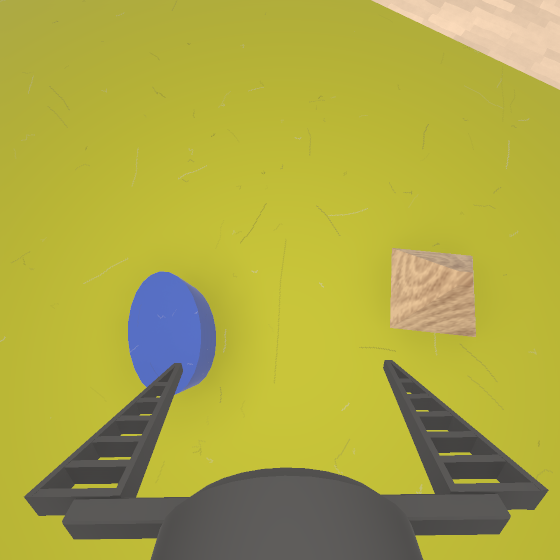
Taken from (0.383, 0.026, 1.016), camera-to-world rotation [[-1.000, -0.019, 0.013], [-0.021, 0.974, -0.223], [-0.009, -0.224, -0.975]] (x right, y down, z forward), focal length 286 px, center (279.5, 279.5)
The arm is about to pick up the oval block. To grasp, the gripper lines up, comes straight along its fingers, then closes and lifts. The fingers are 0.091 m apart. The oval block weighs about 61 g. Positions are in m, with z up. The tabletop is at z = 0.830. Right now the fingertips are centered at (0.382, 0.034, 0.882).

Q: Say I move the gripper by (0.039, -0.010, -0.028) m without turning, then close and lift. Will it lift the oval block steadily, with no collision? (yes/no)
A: yes

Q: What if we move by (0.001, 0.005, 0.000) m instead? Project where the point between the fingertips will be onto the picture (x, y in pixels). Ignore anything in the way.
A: (280, 377)

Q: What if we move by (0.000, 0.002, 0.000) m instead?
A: (282, 369)

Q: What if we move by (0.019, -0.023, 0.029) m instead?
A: (232, 305)

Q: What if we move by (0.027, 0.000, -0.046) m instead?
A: (238, 359)

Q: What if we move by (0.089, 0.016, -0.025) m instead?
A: (114, 390)

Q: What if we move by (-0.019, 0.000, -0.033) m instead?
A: (317, 362)

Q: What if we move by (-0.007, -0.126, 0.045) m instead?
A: (305, 42)
